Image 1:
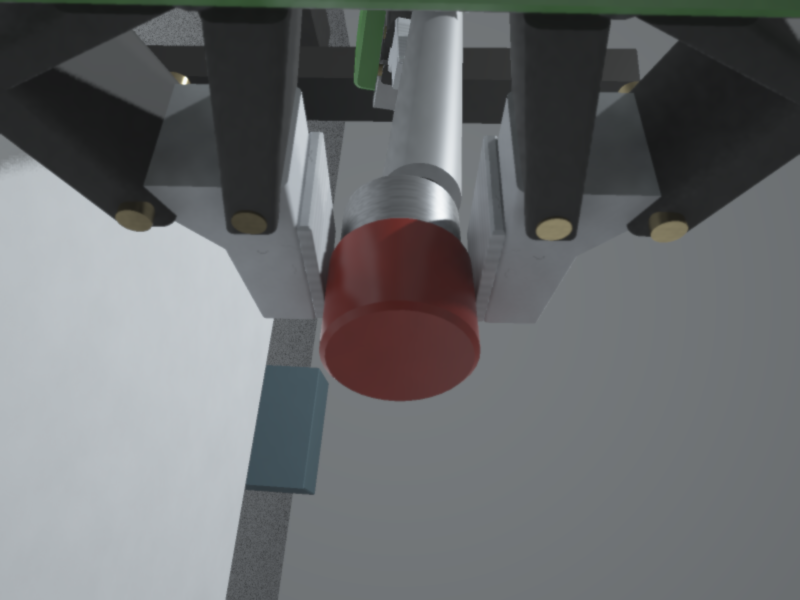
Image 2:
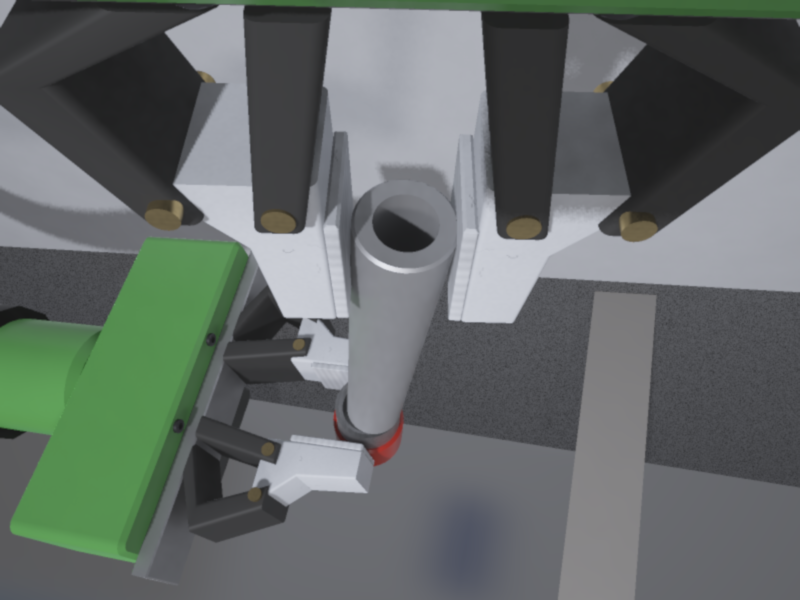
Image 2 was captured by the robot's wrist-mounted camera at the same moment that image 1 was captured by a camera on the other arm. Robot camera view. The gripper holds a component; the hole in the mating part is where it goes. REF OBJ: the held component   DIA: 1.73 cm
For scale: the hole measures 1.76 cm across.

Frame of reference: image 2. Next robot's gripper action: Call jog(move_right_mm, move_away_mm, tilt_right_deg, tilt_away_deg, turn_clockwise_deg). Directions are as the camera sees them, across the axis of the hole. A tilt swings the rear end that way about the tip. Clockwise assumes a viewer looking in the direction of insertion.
jog(-2.0, 4.7, -3, 5, 0)
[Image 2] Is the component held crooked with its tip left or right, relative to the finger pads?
left
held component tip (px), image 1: (420, 198)
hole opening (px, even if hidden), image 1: (400, 222)
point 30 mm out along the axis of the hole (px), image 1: (401, 137)
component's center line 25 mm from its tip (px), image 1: (425, 139)
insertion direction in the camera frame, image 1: [-0.01, 0.74, -0.68]
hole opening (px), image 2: (367, 405)
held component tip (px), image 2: (374, 407)
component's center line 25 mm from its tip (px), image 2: (377, 384)
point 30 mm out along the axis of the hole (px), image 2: (366, 371)
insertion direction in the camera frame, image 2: [-0.03, 0.49, 0.87]
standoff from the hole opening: 11.4 mm
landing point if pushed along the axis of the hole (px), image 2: (374, 418)
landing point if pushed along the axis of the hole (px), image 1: (421, 234)
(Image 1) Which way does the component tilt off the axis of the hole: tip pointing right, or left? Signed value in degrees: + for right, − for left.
-4
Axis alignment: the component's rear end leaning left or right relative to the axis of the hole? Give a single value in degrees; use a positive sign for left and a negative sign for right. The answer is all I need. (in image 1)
-4
